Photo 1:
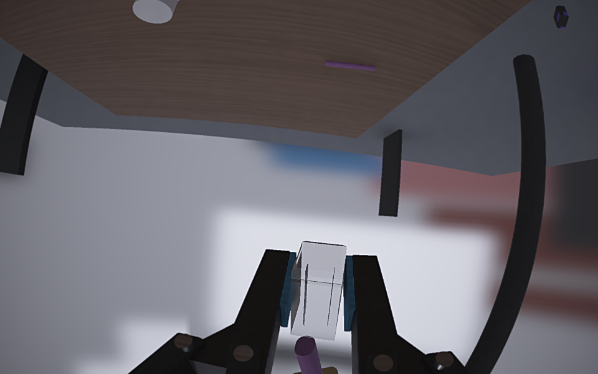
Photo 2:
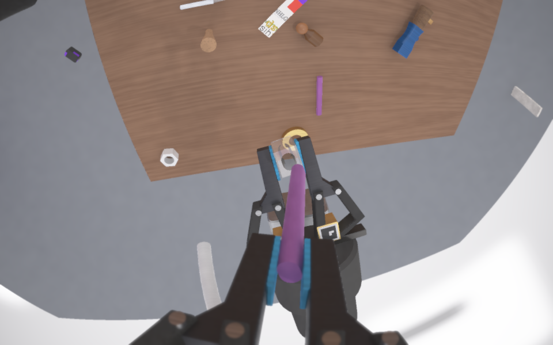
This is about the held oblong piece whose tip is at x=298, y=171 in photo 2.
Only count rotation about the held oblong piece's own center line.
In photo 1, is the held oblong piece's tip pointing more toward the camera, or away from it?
toward

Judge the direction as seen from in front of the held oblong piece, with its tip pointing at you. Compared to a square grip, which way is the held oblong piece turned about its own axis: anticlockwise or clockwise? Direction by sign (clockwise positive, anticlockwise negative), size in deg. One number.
22

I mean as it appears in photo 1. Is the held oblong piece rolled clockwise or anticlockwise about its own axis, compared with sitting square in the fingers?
clockwise

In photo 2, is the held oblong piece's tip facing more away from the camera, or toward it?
away

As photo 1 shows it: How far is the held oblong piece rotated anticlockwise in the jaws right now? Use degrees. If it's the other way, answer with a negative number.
-22

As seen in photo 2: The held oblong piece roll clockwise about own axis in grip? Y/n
no
